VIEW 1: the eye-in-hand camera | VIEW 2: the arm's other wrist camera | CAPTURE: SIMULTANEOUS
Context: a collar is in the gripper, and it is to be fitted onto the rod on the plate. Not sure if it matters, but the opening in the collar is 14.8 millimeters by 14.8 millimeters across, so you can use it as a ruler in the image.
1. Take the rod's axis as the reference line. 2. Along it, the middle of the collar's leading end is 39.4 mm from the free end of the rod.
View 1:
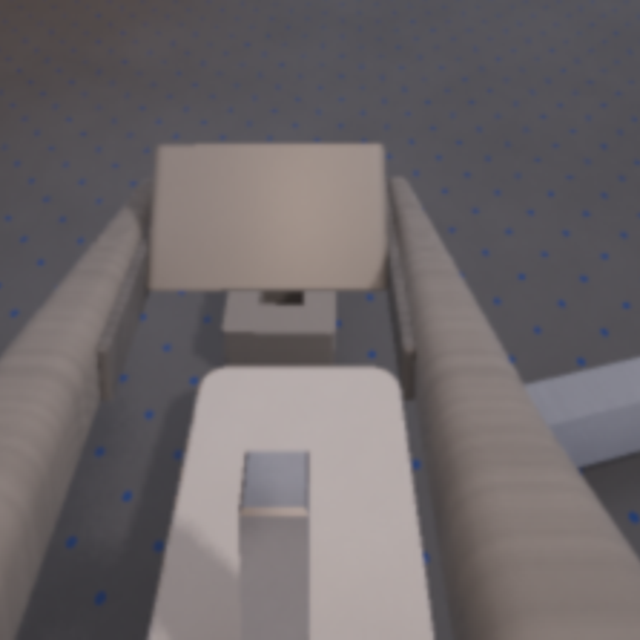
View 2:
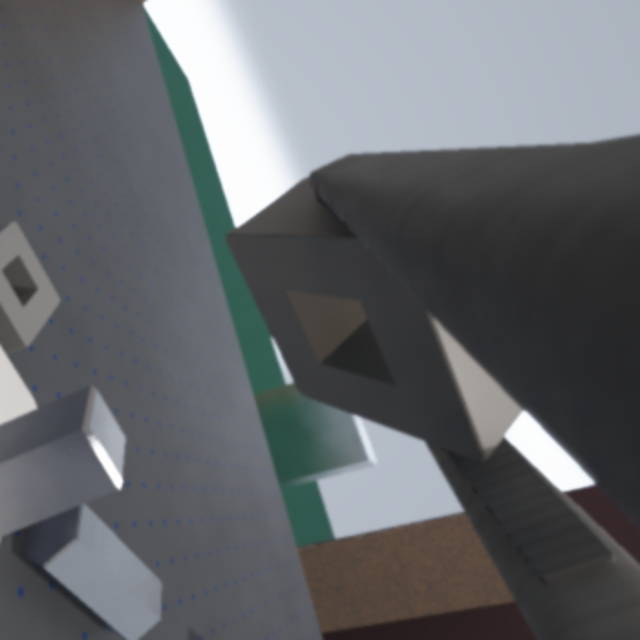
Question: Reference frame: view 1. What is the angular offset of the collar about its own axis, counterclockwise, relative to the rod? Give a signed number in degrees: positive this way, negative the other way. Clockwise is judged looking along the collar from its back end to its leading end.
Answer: 0

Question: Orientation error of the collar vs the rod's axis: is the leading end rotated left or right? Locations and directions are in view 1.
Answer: Left

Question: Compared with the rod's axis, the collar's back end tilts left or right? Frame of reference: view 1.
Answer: Right

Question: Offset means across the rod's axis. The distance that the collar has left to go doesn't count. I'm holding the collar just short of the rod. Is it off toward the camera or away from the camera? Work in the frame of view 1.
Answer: It's off away from the camera.

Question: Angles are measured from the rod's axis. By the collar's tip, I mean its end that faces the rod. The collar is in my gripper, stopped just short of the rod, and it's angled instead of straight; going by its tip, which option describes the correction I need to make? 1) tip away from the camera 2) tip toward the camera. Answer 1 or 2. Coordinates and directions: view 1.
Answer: 1

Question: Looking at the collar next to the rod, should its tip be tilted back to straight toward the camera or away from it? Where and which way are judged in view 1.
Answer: Its tip should be tilted back away from the camera.
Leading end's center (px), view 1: (273, 280)
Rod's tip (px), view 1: (275, 478)
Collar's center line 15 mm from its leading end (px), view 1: (275, 185)
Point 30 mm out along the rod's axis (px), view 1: (273, 332)
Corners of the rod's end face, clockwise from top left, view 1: (248, 451), (305, 451), (304, 507), (242, 507)
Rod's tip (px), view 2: (108, 432)
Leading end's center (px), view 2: (337, 335)
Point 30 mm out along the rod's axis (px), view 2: (281, 360)
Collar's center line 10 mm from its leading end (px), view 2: (376, 298)
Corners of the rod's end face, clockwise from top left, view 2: (96, 388), (125, 437), (121, 480), (89, 427)
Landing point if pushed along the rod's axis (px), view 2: (109, 431)
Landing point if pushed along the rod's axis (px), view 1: (276, 474)
